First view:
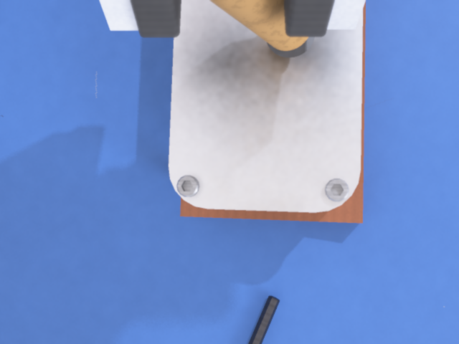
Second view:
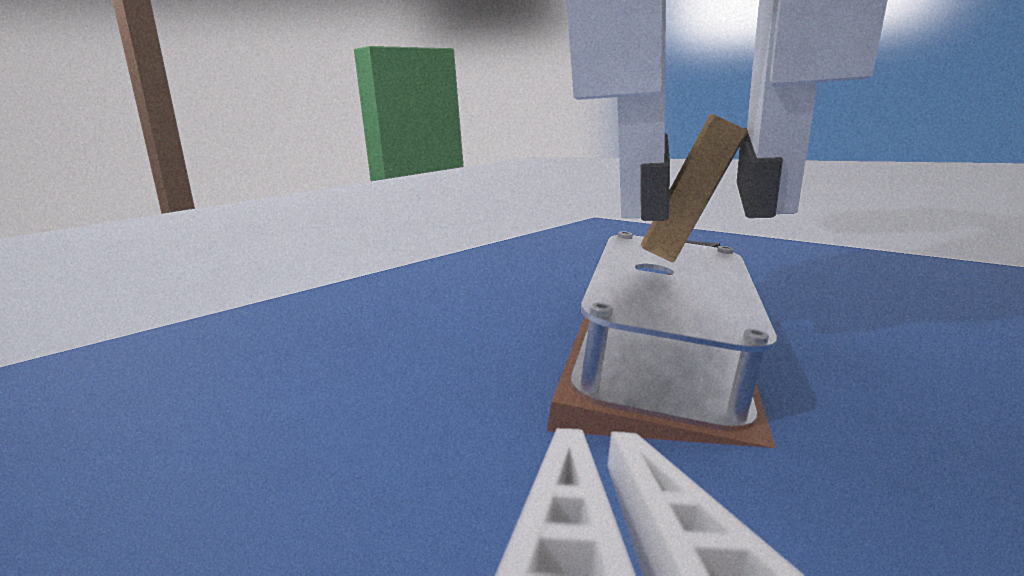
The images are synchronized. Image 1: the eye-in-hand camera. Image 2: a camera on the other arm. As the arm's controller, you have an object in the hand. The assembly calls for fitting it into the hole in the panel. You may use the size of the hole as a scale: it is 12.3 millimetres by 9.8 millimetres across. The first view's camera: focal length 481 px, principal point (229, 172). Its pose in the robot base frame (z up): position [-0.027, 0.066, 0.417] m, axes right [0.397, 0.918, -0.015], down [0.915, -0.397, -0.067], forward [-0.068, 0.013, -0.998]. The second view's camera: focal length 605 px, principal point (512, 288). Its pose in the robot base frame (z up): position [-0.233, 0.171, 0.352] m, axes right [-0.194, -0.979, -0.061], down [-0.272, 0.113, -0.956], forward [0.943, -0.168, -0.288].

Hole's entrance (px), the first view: (290, 33)
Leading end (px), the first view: (289, 26)
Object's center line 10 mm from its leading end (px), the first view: (272, 11)
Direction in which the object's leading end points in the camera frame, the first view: [0.47, 0.06, 0.88]
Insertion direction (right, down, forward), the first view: [0.17, 0.07, 0.98]
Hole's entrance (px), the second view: (654, 269)
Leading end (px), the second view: (657, 253)
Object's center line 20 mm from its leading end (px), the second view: (688, 195)
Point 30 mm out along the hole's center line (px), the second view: (671, 174)
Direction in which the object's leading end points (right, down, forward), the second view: [-0.39, 0.85, 0.35]
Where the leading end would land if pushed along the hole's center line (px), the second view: (654, 269)
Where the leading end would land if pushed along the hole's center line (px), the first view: (290, 34)
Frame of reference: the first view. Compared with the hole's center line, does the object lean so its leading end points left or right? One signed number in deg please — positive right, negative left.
18
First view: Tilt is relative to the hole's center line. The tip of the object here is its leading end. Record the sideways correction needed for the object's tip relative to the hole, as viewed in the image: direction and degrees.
Left, 18°
